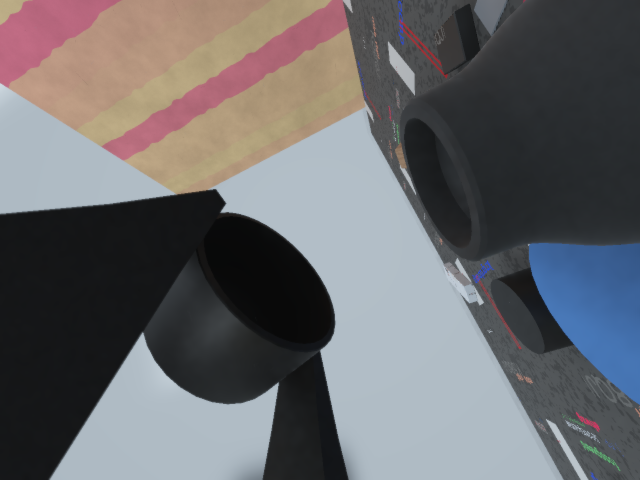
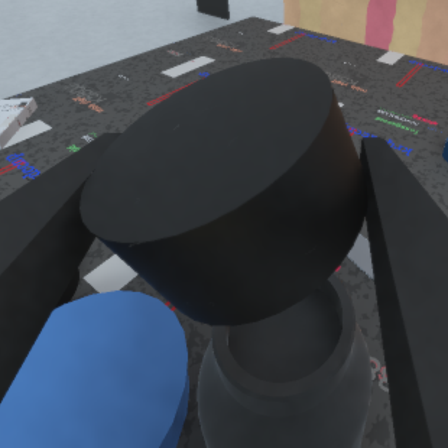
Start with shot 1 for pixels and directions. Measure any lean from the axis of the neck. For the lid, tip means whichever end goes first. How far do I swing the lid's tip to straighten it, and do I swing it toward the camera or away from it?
7.3°, away from the camera
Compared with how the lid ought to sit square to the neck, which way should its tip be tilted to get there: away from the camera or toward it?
Away from the camera
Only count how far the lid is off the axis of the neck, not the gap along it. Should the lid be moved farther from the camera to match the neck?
Yes
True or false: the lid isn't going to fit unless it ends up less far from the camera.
False
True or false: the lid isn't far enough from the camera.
True
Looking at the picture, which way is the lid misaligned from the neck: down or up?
Down
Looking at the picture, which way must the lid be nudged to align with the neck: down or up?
Up
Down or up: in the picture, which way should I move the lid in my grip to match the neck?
up
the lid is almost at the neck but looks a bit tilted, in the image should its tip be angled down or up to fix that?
its tip should be angled down.
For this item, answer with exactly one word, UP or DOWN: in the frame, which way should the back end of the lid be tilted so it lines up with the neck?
UP
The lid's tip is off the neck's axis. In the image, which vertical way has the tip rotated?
Up
